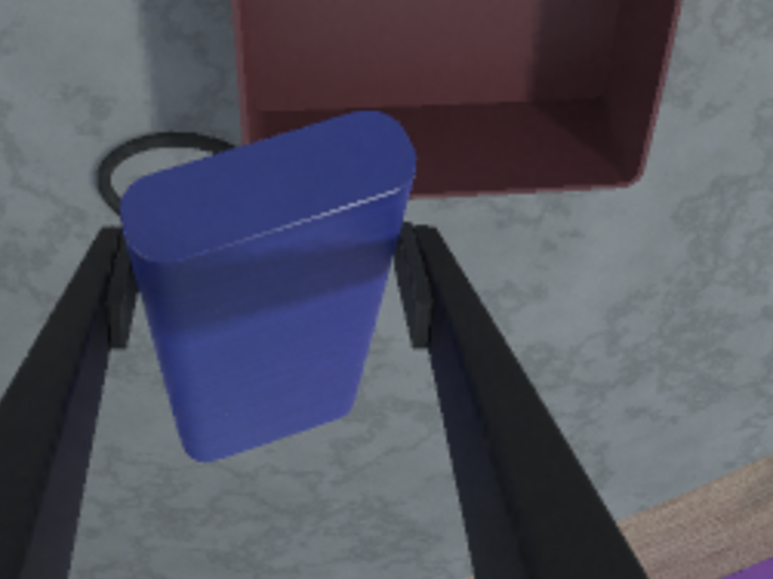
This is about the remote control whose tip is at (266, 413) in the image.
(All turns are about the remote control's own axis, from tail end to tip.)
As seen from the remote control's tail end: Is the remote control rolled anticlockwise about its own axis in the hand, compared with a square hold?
yes
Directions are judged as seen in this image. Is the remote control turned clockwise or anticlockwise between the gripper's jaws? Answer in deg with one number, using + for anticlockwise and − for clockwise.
+20
